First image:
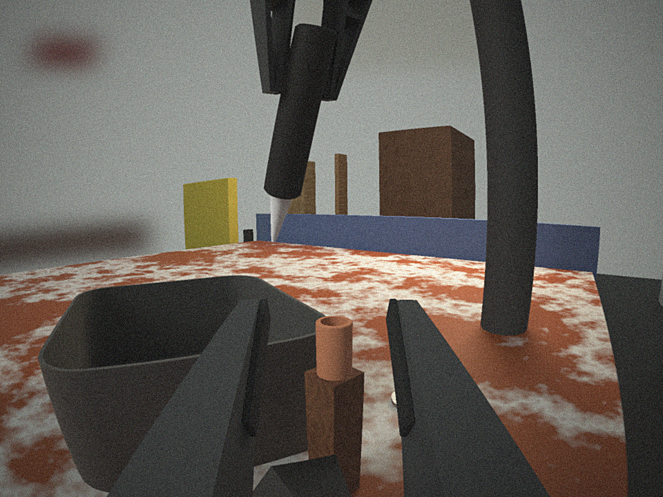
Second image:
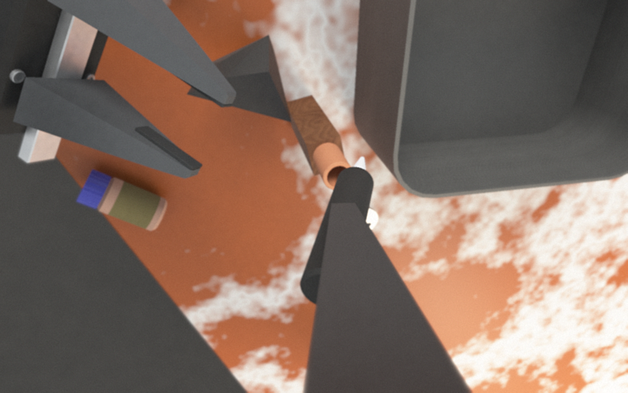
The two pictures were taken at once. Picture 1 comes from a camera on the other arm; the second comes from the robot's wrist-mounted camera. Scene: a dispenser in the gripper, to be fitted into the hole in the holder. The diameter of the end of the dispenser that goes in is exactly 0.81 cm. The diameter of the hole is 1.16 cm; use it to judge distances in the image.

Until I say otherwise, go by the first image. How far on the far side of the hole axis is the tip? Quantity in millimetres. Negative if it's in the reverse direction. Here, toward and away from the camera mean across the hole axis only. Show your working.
The first image: tip at (273, 241), hole at (334, 321)
The second image: tip at (362, 158), hole at (338, 176)
Let g be the gap along the axis, d the offset away from the first image's camera, and s the offset to the right in the first image
s ≈ -22.7 mm
In the first image it looks 28.5 mm out along the axis: 0.94 g + 0.33 d + 0.03 s = 28.5
In the second image it looks 11.4 mm across the axis (right is positive): 0.59 d - 0.81 s = 11.4
Solving: g = 35.2 mm, d = -11.8 mm
Answer: -11.8
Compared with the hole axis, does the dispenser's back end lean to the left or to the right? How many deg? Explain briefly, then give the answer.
Tip at (273, 241)
50 mm back along its center line: (299, 101)
If it were straight, that would be at (272, 104)
The difference has a component of 30.1 px to the right
At about 2.96 px/mm, that's 30.1 / 2.96 = 10.2 mm
Its back end leans asin(10.2 / 50) = 12° that way, so its tip points to the left
Answer: Right, 12°
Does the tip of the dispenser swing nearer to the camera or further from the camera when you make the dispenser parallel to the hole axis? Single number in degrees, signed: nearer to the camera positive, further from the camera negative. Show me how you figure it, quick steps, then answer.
If it were straight, the dispenser would be seen about 84° from end-on
It's seen about 62° from end-on
Its back end leans 84 - 62 = 22° nearer to the camera, so its tip points further from the camera
Answer: 22
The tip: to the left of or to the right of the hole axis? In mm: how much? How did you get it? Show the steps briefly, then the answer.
Tip at (273, 241), hole at (334, 321)
Gap along the axis ≈ 35.1 mm
Pushed straight in, it lands at (277, 332)
Its miss has a component of 57.2 px to the left
Scale that way ≈ 2.52 px/mm
Offset = 57.2 / 2.52 = 22.7 mm
Answer: Left, 22.7 mm
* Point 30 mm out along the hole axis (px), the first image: (333, 249)
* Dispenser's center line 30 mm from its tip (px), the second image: (351, 198)
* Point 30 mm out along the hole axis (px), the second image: (356, 208)
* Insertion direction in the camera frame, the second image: [-0.21, -0.50, 0.84]
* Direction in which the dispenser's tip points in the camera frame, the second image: [0.21, -0.52, 0.83]
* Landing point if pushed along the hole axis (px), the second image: (339, 126)
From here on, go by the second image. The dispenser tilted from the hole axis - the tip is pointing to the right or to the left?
Right
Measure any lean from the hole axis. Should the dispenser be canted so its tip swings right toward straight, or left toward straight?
Left
